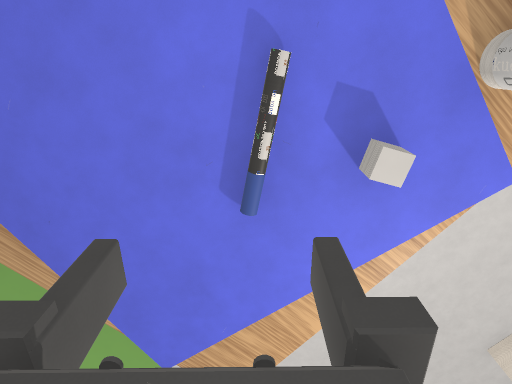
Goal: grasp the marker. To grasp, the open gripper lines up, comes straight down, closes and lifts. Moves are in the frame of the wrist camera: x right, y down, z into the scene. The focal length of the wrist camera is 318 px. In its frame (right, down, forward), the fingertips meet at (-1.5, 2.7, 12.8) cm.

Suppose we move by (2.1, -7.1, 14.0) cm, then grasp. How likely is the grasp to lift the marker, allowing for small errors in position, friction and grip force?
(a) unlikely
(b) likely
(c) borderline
a
